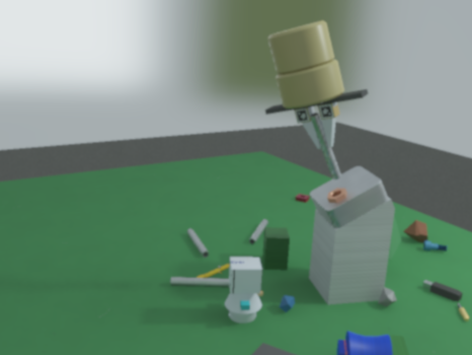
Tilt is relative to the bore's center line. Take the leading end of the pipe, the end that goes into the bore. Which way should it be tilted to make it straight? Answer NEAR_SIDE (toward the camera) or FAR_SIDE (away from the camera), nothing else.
NEAR_SIDE
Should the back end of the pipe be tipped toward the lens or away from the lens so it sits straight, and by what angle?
Away from the lens, 3.2°
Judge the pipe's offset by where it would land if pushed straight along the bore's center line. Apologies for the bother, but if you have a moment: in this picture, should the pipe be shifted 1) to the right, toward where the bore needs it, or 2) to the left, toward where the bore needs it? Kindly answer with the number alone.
2
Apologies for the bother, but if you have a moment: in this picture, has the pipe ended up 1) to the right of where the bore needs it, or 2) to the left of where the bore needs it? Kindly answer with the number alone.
1
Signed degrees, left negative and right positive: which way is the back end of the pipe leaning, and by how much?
+3.0°
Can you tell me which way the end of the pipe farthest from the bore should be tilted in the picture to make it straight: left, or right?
Left
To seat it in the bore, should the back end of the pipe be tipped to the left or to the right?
left
